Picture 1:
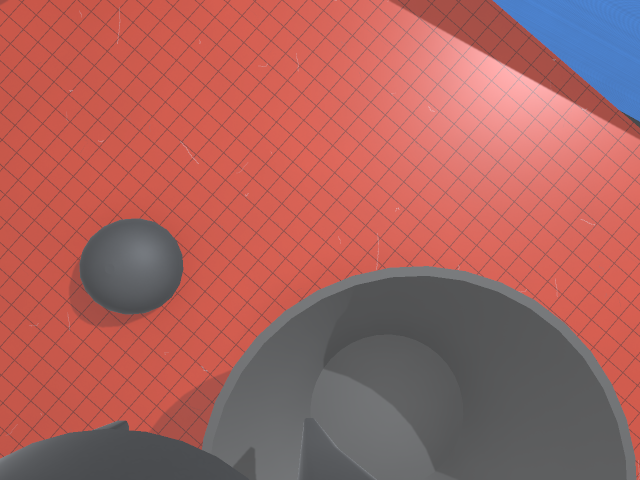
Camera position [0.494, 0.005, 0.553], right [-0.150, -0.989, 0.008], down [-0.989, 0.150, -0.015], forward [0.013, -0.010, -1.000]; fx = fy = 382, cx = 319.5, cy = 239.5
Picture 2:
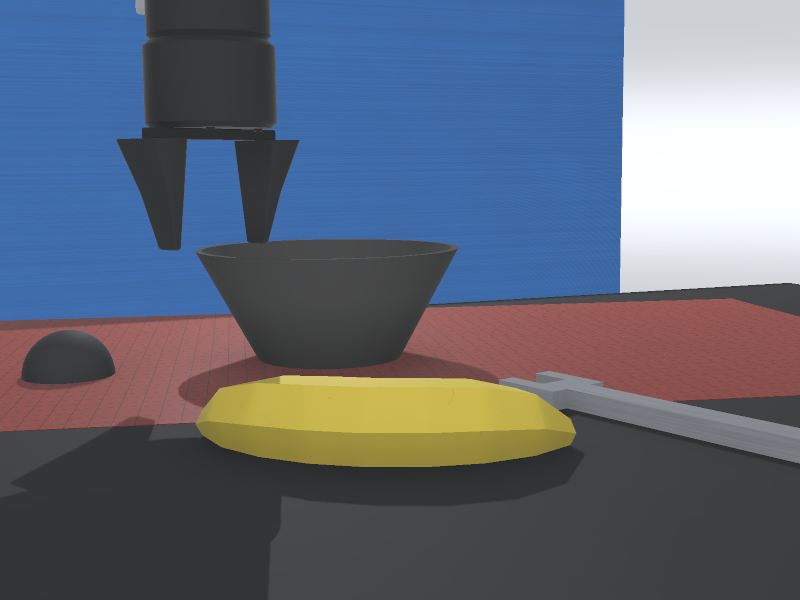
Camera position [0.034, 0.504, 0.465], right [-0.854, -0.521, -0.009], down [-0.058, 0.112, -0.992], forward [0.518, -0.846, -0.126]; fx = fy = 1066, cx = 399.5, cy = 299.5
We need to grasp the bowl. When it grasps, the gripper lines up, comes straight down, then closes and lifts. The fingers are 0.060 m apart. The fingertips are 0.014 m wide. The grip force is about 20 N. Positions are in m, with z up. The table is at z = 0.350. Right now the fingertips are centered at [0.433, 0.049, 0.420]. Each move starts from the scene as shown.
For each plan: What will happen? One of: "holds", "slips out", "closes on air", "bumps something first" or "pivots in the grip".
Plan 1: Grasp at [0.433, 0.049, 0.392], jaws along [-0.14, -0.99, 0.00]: pivots in the grip
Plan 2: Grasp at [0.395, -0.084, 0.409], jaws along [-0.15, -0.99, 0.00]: pivots in the grip
